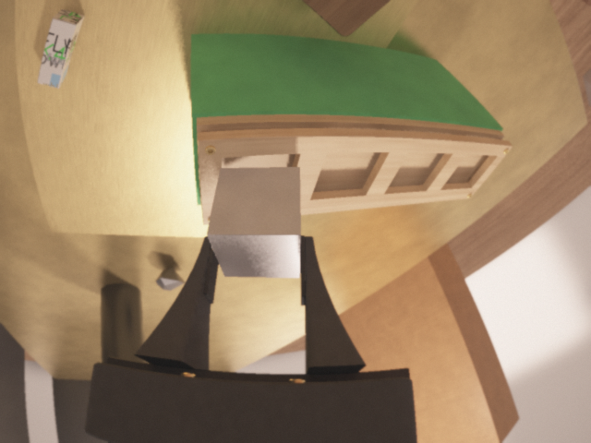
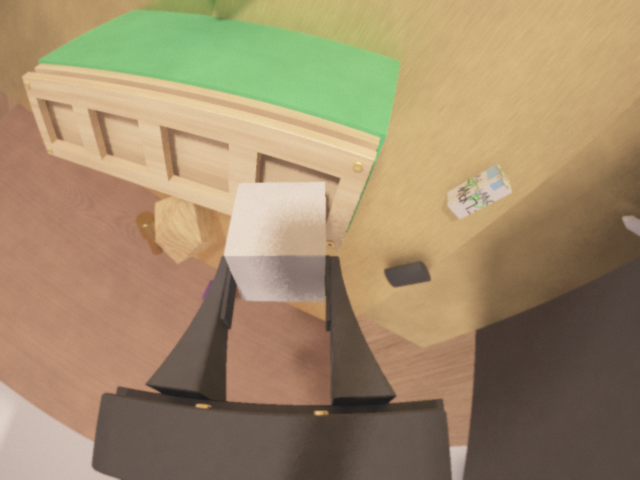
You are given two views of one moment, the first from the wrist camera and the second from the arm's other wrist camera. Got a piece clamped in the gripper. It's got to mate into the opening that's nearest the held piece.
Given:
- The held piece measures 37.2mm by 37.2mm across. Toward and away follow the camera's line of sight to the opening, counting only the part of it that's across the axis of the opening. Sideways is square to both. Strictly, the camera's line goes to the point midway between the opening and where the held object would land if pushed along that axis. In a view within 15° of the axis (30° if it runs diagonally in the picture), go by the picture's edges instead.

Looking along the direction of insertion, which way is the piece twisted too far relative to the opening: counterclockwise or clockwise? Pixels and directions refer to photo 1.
counterclockwise
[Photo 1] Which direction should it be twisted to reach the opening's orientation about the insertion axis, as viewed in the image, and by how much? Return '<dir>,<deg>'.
clockwise,11
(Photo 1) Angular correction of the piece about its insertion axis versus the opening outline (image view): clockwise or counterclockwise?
clockwise
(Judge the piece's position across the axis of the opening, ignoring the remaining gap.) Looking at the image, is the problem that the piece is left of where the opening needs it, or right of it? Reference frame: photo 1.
It's right of it.
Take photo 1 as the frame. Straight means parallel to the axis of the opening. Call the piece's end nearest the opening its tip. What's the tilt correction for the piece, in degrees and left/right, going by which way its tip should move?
14° left
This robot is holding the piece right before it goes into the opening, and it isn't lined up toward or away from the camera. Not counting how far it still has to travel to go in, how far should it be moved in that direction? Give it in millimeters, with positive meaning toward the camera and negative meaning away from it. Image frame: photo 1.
-1.7 mm
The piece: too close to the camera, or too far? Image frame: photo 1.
Too close
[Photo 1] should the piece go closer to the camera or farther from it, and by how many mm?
farther from the camera, 1.7 mm
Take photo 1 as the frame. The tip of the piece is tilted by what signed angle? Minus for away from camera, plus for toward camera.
-5°
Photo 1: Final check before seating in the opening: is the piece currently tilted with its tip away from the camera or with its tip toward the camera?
It is tilted with its tip 5° away from the camera.
